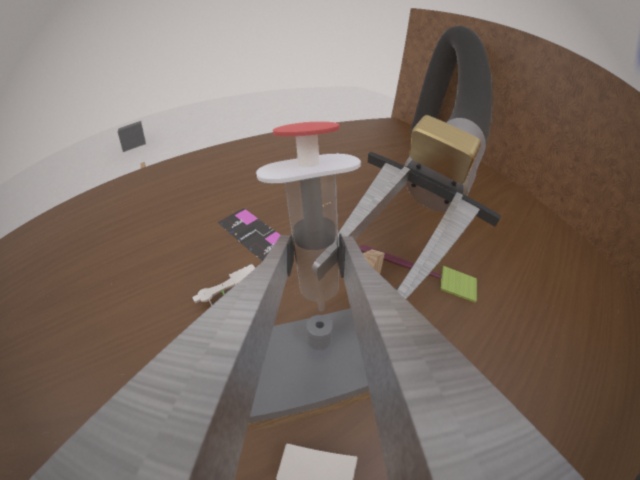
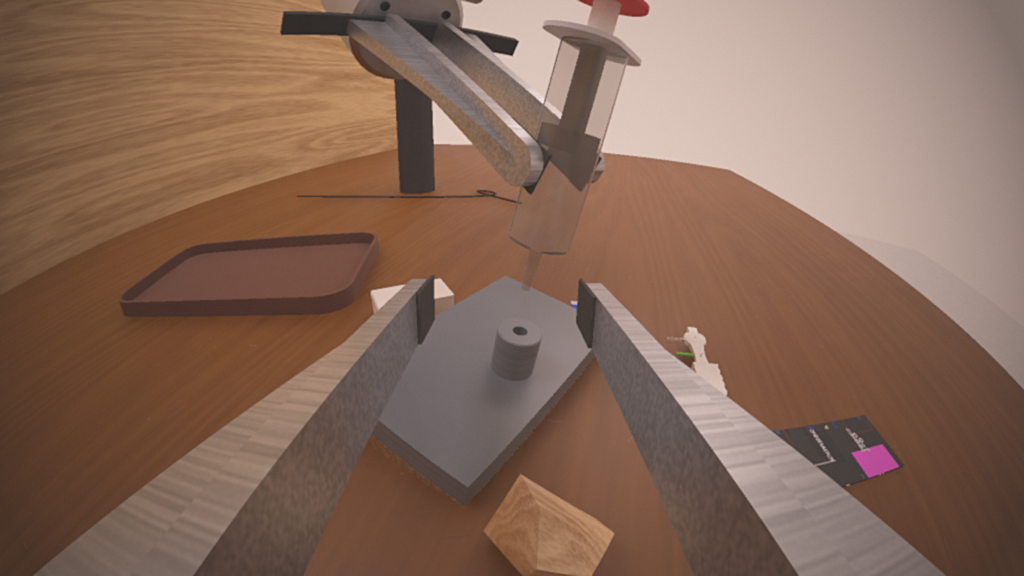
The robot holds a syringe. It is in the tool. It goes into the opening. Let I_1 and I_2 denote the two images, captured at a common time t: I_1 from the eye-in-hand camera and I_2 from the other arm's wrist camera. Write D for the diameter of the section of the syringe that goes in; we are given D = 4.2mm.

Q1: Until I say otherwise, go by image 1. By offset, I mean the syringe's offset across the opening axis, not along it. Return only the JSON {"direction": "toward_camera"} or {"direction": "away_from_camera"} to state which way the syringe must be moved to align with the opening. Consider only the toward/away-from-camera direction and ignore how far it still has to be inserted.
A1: {"direction": "away_from_camera"}

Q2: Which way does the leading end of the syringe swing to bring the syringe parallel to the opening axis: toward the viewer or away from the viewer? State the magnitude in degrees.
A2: 0.1° away

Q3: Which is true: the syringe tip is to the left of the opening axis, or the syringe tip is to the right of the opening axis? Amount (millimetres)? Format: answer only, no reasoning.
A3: 0.5 mm right

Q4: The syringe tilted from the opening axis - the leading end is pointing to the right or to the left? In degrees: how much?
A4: 5.2° right

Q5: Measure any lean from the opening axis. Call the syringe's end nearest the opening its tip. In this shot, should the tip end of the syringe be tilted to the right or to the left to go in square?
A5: It should be tilted to the left.
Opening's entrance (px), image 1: (319, 324)
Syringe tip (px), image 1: (321, 309)
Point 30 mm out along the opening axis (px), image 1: (321, 291)
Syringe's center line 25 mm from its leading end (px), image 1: (318, 276)
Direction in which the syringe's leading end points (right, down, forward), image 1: [0.06, 0.83, 0.56]
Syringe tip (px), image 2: (525, 288)
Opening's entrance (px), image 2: (520, 330)
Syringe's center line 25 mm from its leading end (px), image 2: (545, 219)
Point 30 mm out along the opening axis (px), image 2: (537, 255)
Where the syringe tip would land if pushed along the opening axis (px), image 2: (516, 328)
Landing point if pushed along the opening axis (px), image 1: (320, 326)

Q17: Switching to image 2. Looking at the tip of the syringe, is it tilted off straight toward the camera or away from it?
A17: Toward
